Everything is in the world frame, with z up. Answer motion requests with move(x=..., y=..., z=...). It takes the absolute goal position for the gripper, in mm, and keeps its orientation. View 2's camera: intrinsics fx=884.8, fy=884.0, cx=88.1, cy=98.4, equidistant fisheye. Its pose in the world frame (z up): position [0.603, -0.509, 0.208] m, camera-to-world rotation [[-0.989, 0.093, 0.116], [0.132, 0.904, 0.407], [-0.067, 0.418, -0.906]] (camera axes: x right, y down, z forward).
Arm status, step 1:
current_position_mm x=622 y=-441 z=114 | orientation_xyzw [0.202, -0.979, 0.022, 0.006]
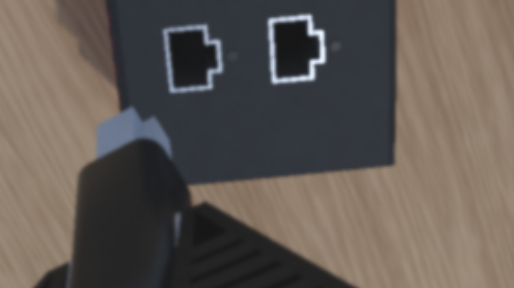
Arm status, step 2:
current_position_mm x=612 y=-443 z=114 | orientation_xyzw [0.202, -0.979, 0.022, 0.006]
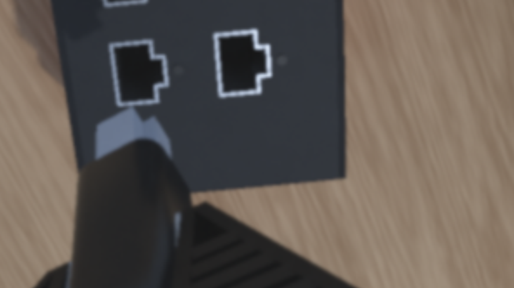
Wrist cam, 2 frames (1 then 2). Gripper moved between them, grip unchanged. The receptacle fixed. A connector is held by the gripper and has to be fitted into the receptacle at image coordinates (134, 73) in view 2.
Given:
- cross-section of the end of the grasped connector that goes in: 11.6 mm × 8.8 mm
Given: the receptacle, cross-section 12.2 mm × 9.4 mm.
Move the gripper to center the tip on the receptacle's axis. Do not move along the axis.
move(x=612, y=-443, z=114)
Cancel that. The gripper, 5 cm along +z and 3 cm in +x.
move(x=642, y=-443, z=164)
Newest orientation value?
[0.202, -0.979, 0.022, 0.006]
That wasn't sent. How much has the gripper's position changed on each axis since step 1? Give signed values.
x=-10 y=-2 z=0
